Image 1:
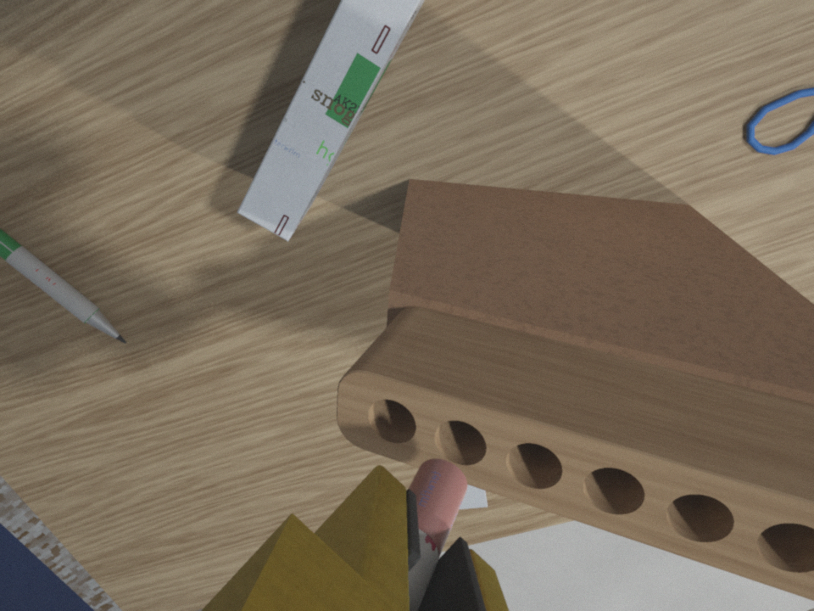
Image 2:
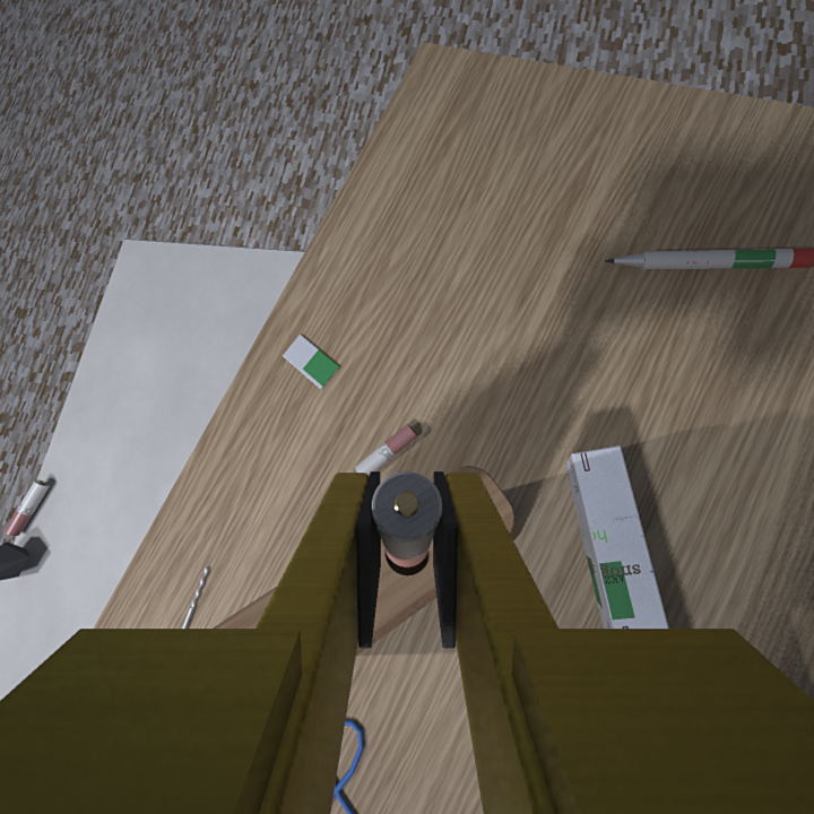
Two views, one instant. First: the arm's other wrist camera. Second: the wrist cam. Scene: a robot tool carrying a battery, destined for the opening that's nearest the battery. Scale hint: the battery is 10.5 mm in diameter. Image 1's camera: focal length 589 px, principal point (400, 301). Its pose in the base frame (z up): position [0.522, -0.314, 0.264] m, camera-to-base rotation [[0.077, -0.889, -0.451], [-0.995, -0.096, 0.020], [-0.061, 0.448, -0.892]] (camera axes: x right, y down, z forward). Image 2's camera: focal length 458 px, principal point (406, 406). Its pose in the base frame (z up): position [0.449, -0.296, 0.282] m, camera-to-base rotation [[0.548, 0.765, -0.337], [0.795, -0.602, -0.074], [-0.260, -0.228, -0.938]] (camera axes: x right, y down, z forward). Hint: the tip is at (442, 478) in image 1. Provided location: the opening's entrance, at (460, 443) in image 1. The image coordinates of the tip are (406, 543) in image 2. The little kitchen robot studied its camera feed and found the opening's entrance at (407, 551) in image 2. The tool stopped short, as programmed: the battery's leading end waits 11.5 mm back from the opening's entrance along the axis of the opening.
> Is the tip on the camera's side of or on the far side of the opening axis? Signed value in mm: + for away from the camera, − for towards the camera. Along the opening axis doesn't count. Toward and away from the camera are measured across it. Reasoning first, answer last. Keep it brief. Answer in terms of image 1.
Tip at (442, 478), opening at (460, 443)
Gap along the axis ≈ 11.5 mm
Pushed straight in, it lands at (459, 444)
Its miss has a component of 1.9 px away from the camera
Scale that way ≈ 3.51 px/mm
Offset = 1.9 / 3.51 = 0.5 mm
=> +0.5
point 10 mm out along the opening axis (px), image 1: (446, 472)
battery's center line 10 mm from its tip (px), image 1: (426, 513)
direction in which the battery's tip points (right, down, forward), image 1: [0.37, -0.40, 0.84]
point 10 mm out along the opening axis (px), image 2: (407, 546)
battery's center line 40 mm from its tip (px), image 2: (406, 510)
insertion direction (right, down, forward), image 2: [0.00, 0.40, 0.92]
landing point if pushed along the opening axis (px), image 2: (406, 549)
